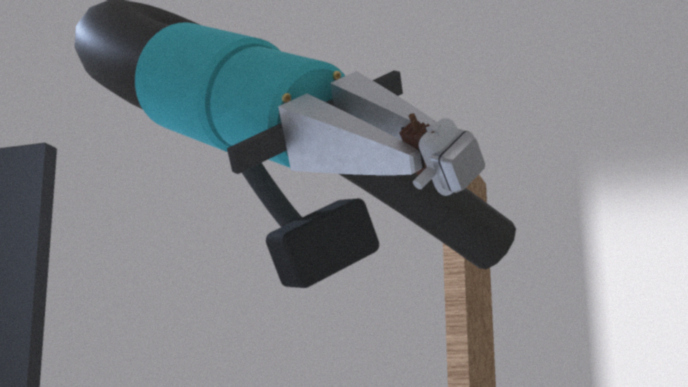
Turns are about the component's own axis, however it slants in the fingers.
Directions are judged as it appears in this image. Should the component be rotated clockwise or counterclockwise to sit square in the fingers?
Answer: clockwise
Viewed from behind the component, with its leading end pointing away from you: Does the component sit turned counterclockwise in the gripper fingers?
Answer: no
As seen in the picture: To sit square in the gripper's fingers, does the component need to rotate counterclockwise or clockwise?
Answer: clockwise
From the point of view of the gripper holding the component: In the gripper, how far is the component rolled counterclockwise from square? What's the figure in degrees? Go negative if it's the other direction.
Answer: -17
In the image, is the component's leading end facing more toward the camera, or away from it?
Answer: toward
